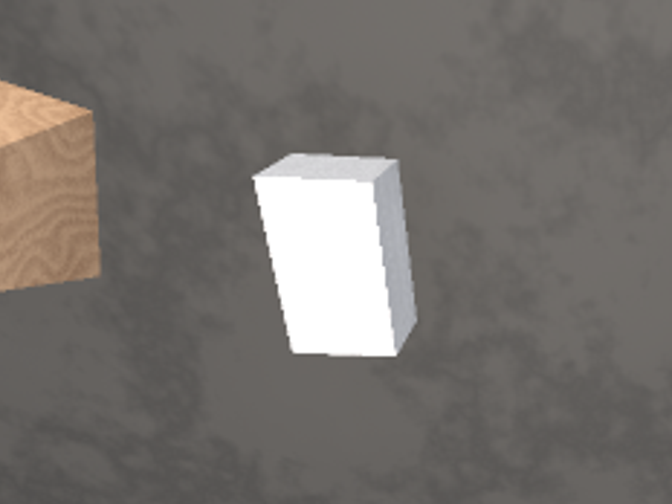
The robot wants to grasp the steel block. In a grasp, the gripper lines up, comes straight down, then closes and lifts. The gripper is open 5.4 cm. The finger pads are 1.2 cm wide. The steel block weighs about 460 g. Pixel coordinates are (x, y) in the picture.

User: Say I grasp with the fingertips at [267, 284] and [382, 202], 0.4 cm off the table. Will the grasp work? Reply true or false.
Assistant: false
